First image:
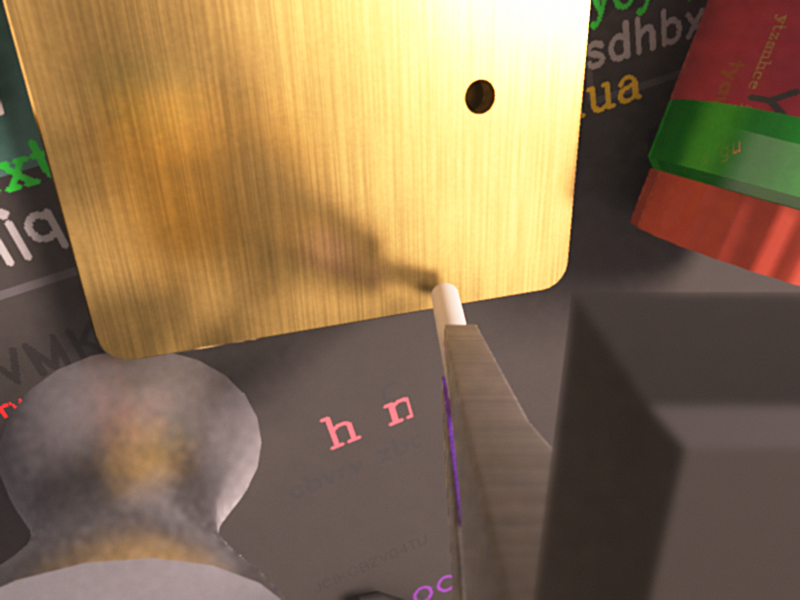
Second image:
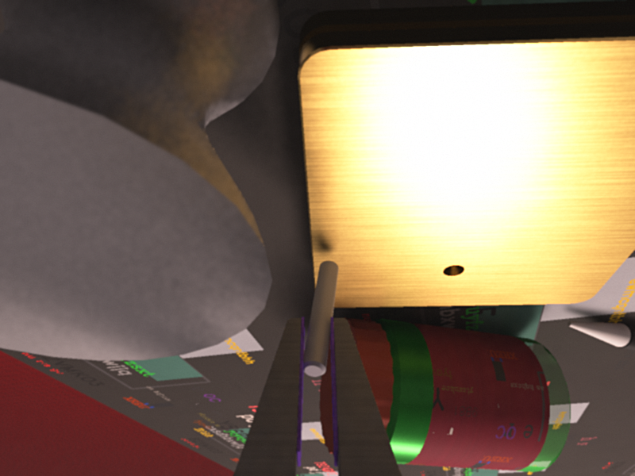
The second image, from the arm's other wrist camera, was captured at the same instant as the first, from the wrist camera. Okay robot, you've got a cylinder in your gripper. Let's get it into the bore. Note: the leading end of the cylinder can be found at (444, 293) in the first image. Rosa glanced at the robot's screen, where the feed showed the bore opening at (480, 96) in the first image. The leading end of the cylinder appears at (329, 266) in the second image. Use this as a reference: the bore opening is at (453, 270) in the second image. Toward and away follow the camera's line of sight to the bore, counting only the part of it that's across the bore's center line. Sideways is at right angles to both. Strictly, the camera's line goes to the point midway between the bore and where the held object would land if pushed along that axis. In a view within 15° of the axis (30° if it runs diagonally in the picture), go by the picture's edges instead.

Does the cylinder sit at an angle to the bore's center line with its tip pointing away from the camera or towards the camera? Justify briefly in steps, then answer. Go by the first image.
Tip at (444, 293)
10 mm back along its center line: (450, 320)
If it were straight, that would be at (464, 313)
The difference has a component of 7.5 px towards the camera
At about 4.61 px/mm, that's 7.5 / 4.61 = 1.6 mm
Its tail end leans asin(1.6 / 10) = 9° that way, so its tip points away from the camera
So: Away
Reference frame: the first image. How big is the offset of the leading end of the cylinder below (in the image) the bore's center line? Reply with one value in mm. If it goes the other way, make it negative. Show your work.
Tip at (444, 293), bore at (480, 96)
Gap along the axis ≈ 3.1 mm
Pushed straight in, it lands at (438, 287)
Its miss has a component of 184.6 px down in the image
Scale that way ≈ 5.3 px/mm
Offset = 184.6 / 5.3 = 34.8 mm
So: 34.8
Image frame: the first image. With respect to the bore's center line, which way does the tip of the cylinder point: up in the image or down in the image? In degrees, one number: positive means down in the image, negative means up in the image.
-14
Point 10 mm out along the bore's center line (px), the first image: (505, 102)
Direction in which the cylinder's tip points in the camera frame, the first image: [-0.04, -0.51, 0.86]
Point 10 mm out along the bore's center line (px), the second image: (459, 300)
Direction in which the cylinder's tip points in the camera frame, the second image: [0.12, -0.61, 0.78]
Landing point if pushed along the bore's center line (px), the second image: (329, 256)
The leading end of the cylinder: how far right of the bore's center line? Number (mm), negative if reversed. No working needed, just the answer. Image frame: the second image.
-34.6
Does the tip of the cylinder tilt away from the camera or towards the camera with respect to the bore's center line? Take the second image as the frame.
Away
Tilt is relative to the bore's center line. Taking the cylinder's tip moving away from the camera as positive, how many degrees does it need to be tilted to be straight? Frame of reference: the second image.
-16°
